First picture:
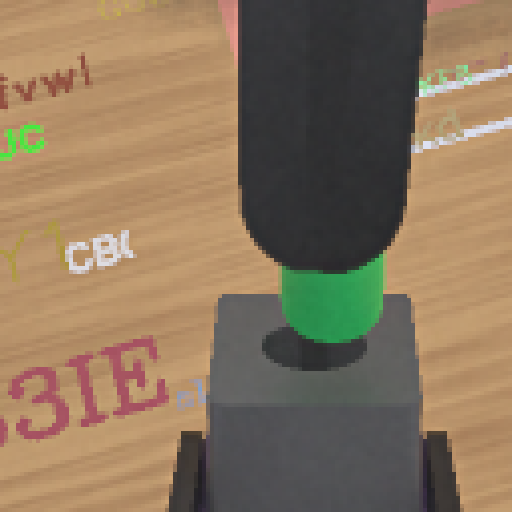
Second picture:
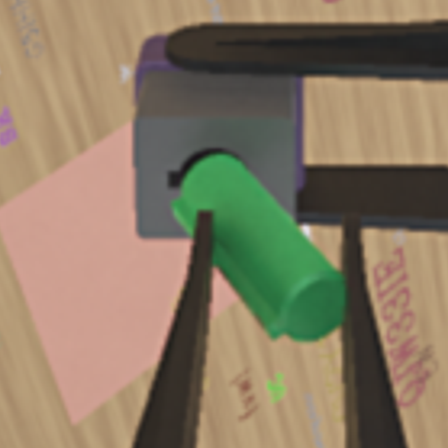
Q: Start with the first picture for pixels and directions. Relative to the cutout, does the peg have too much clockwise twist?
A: No.
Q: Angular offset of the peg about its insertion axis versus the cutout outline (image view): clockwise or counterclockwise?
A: counterclockwise
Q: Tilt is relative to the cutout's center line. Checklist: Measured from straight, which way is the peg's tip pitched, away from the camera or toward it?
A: The tip is pitched 26.3° away from the camera.
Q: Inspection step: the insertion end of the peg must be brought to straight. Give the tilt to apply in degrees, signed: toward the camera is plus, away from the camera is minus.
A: 26.3°
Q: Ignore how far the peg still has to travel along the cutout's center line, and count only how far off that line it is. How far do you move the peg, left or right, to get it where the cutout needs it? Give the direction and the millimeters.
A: 1.8 mm left
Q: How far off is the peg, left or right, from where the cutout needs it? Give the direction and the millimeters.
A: 1.8 mm right
